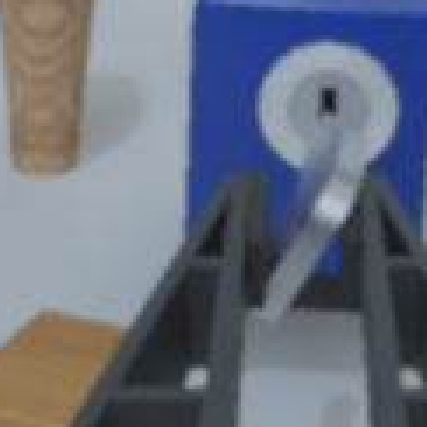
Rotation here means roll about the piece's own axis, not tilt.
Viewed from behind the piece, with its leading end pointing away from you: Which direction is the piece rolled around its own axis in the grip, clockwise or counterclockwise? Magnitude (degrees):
30 degrees clockwise
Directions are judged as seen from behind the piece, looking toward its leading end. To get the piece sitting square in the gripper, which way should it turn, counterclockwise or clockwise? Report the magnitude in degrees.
30 degrees counterclockwise
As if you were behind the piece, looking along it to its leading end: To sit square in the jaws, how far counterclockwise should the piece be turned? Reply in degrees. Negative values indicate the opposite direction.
30
